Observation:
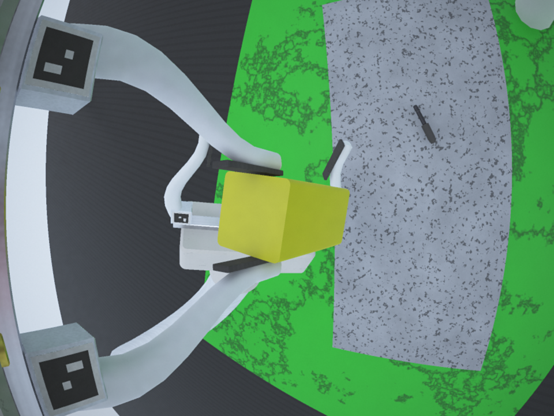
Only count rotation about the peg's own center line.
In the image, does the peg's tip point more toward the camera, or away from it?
away
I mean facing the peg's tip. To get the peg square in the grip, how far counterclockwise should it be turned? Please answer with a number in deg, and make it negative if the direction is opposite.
-10
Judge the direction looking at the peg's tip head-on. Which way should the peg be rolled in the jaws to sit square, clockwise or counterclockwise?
clockwise
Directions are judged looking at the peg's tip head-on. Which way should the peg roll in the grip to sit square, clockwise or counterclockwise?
clockwise
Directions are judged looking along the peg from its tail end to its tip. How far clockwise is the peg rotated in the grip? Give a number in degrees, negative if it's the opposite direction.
10
